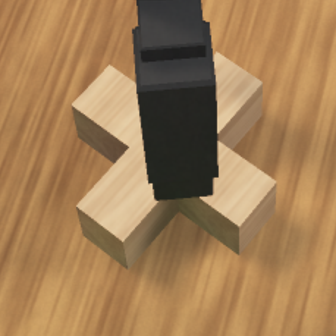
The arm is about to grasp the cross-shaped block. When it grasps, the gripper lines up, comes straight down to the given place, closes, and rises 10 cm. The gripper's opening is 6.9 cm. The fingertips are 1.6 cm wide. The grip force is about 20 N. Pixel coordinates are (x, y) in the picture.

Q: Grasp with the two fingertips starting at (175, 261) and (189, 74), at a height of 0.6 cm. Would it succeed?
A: Yes
